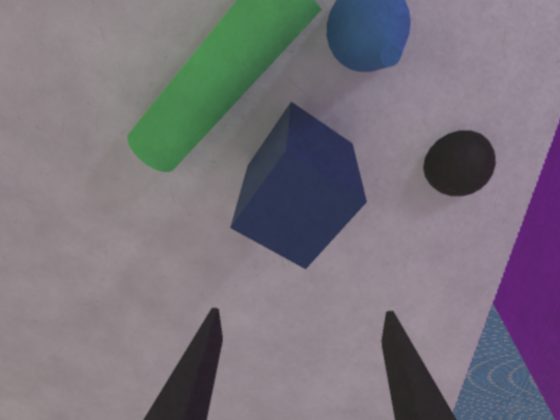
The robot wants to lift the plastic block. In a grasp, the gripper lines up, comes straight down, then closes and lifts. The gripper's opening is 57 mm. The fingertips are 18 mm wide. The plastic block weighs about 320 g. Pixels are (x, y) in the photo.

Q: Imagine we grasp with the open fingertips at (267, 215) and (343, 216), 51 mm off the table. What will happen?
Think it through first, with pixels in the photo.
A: Way in: a finger hits the plastic block at (261, 240).
Answer: A finger hits the plastic block on the way in.
